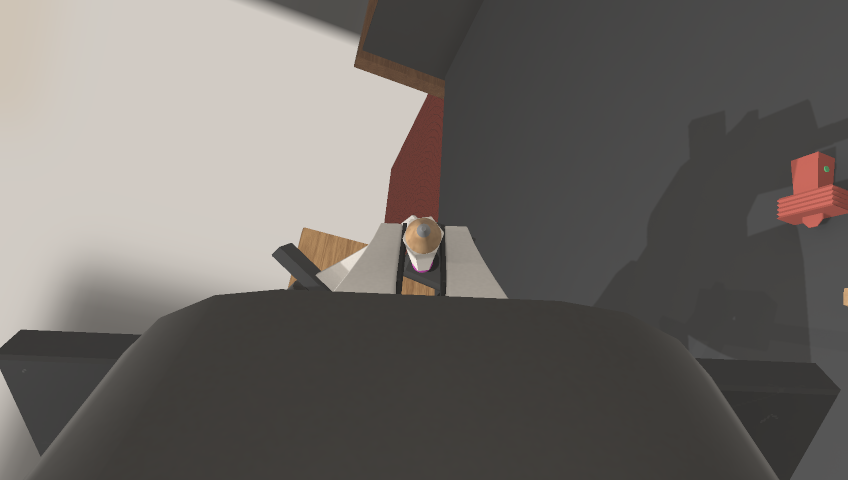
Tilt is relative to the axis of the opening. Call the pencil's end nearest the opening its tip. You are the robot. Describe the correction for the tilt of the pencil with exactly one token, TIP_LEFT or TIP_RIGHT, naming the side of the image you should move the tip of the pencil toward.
TIP_LEFT
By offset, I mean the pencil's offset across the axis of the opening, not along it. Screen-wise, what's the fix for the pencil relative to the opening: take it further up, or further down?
Take it further up on the screen.
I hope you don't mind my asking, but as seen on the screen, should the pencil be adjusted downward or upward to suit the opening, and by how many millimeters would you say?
Upward, 0.9 mm
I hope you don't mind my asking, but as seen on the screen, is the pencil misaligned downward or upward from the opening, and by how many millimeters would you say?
Downward, 0.9 mm
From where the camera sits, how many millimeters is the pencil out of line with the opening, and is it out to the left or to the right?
2.6 mm, to the left
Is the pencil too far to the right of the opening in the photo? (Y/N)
N
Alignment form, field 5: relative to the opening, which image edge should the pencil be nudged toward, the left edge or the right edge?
Right edge
